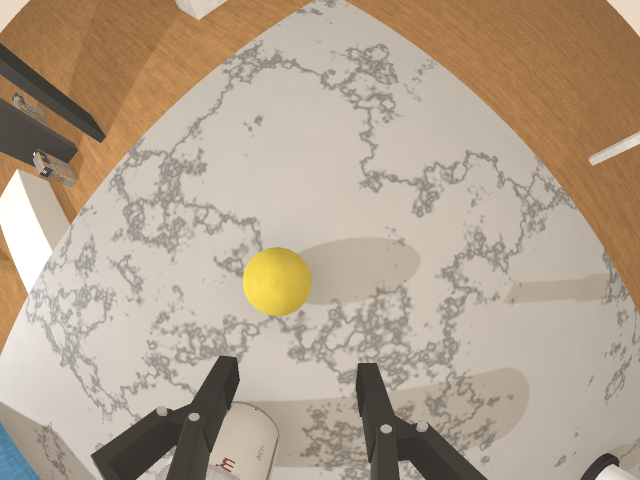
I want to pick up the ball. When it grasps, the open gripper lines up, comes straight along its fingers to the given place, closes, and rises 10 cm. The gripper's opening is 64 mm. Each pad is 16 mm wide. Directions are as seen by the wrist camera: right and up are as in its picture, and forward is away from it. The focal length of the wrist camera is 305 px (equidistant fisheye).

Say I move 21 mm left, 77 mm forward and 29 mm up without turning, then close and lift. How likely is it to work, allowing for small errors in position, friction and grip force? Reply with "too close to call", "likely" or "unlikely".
likely
